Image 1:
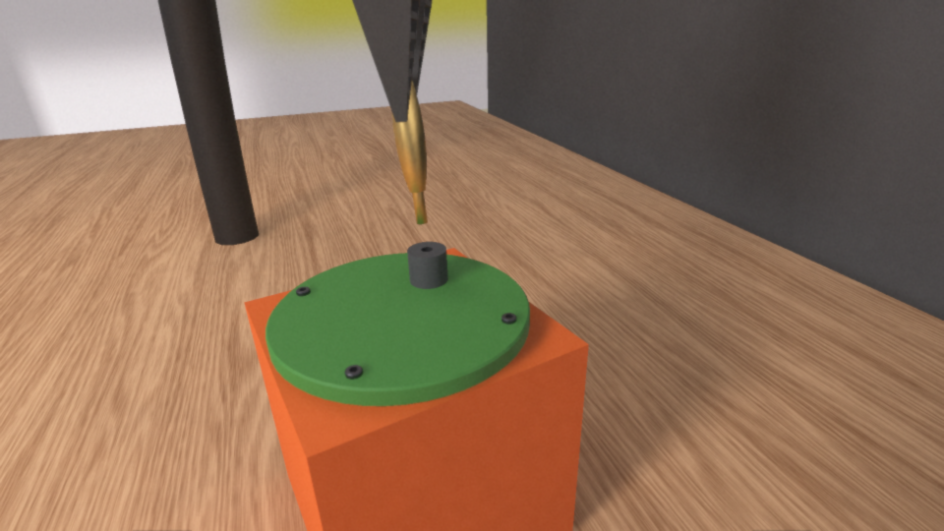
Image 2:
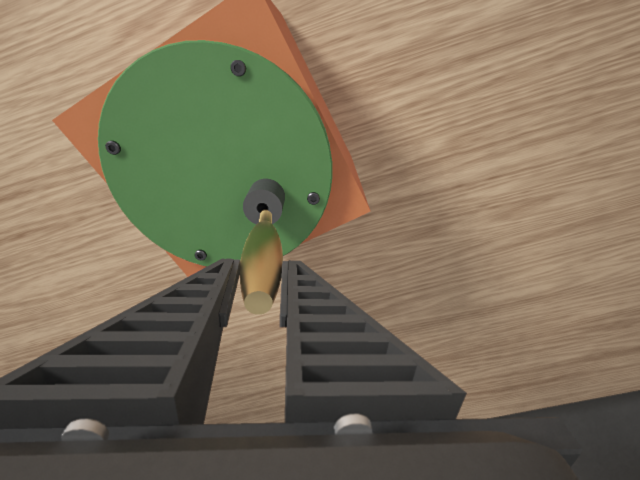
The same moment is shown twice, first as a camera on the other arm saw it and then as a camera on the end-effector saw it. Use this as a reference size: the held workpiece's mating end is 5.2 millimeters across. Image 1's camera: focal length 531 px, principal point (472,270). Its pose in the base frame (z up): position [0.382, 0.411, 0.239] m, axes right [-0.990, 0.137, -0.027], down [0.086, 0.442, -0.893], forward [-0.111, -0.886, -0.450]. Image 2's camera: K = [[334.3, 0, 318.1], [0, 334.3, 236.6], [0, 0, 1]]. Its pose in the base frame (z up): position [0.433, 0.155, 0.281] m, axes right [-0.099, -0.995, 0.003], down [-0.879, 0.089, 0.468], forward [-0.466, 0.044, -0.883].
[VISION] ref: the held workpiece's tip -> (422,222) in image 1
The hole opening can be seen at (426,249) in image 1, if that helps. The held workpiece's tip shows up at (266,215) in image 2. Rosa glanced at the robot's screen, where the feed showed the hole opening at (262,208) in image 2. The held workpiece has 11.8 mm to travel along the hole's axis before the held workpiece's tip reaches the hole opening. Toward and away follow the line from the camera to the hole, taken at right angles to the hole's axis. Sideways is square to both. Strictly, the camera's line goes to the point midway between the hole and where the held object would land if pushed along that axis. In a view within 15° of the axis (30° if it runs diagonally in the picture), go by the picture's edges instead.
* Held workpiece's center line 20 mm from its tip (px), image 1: (415,179)
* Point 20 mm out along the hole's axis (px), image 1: (423,208)
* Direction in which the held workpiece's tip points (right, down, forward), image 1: [0.11, 0.93, 0.35]
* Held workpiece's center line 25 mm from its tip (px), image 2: (263,239)
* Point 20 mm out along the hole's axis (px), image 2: (255,227)
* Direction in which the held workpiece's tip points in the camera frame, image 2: [-0.11, -0.40, 0.91]
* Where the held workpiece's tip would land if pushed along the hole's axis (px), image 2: (269,205)
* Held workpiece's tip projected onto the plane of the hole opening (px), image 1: (423,246)
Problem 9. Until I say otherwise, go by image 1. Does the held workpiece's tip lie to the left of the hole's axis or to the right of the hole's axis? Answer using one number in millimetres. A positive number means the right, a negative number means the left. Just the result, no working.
-1
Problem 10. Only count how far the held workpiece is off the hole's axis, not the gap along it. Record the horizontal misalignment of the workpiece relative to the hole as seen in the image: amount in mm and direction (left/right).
1 mm left
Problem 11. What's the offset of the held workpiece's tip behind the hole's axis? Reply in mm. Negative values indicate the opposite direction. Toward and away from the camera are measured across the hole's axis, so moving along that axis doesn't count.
+3
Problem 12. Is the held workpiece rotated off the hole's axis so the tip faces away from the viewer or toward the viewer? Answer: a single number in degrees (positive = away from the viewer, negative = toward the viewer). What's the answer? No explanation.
-6.7
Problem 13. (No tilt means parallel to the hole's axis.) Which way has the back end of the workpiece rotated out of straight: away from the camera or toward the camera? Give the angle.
Away from the camera, 6.7°
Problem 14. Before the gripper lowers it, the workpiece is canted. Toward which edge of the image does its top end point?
Left
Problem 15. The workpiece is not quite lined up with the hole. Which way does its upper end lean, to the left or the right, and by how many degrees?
To the left, 3.8°
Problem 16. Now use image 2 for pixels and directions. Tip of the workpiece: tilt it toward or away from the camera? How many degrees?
Toward, 6.4°
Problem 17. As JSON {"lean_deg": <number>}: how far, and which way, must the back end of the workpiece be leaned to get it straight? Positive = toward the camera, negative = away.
{"lean_deg": -6.4}
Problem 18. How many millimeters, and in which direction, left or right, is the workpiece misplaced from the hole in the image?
3 mm, right
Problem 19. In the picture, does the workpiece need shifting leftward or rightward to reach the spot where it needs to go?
It needs shifting leftward.
